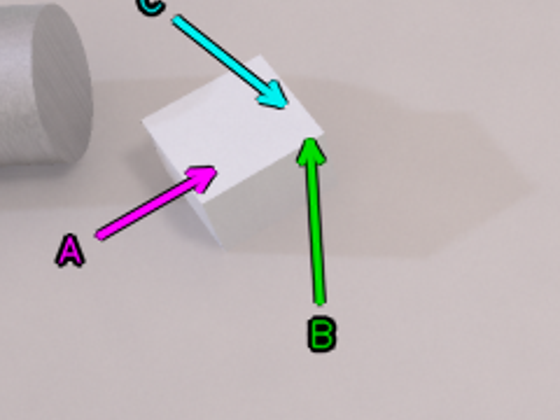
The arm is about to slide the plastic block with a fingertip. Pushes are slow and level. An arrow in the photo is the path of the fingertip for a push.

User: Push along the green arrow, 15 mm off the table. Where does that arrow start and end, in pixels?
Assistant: From (319, 301) to (309, 142)

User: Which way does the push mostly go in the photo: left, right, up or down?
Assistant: up

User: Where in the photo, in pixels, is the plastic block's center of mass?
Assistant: (242, 153)

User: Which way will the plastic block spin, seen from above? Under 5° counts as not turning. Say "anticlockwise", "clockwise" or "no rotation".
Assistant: anticlockwise
